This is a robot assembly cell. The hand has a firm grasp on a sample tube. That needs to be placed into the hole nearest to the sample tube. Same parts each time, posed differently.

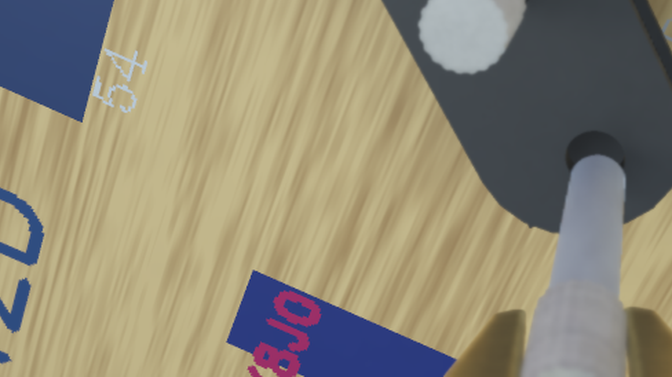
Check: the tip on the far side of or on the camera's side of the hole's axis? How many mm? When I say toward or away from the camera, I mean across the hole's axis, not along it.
1.6 mm to the far side

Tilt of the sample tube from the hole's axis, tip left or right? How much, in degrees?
0.0 degrees

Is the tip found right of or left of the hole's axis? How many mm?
0.9 mm right
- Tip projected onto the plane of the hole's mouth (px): (599,167)
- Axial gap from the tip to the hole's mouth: 3.3 mm

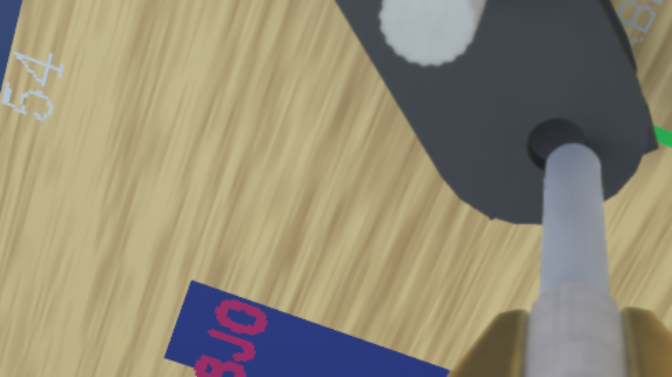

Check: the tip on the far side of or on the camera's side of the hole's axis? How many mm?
2.4 mm to the far side

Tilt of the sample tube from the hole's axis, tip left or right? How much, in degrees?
0.1 degrees right

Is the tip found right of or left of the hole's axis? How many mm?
2.6 mm right
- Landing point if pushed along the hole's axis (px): (572,159)
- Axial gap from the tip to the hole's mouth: 1.9 mm
